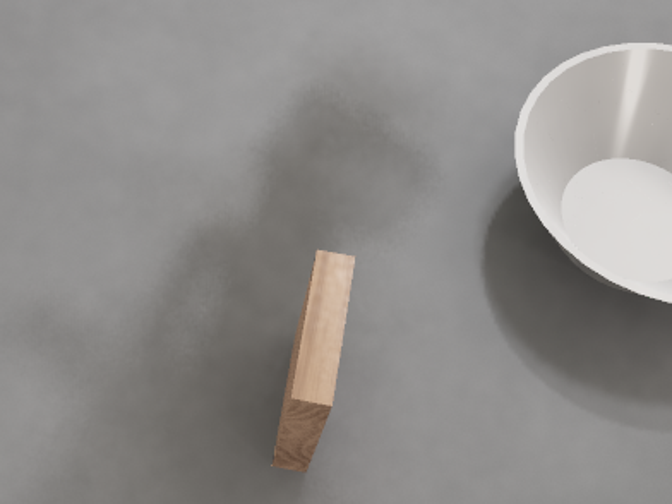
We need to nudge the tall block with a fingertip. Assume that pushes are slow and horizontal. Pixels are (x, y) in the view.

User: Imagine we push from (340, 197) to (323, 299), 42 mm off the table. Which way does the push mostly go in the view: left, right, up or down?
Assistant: down

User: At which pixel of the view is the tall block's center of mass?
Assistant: (311, 367)

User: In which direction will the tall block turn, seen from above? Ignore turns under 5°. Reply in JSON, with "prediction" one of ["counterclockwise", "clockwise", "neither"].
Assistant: {"prediction": "neither"}
